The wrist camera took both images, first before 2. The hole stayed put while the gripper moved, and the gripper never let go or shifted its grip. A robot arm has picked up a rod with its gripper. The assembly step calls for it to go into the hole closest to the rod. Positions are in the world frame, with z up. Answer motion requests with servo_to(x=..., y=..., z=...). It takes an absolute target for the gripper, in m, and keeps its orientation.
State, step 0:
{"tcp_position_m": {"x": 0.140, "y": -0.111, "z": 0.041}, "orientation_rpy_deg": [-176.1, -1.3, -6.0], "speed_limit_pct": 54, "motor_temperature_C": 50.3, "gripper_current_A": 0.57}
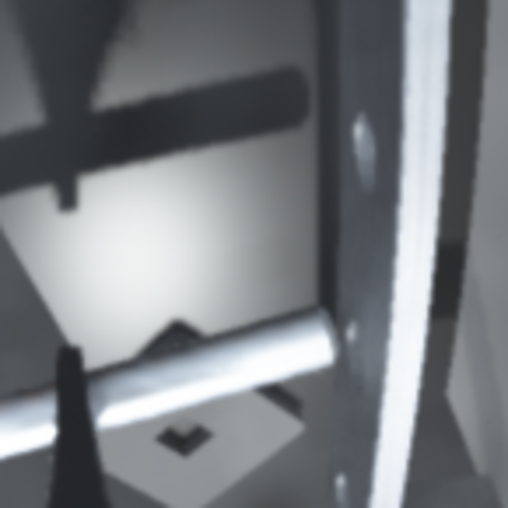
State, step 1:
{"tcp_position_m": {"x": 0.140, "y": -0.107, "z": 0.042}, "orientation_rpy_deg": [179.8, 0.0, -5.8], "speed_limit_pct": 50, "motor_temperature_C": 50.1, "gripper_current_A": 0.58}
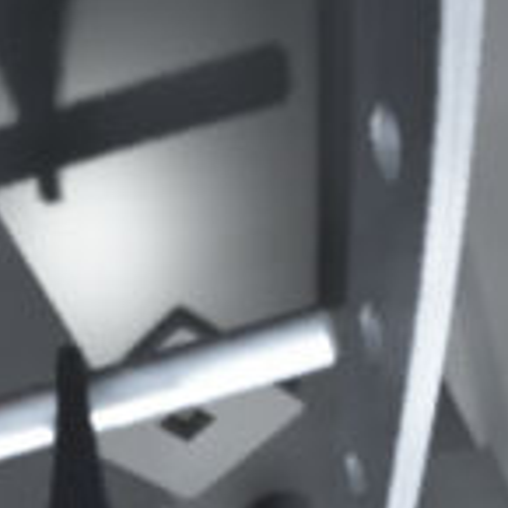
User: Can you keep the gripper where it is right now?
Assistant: servo_to(x=0.140, y=-0.107, z=0.042)

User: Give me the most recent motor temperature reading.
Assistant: 50.1 C
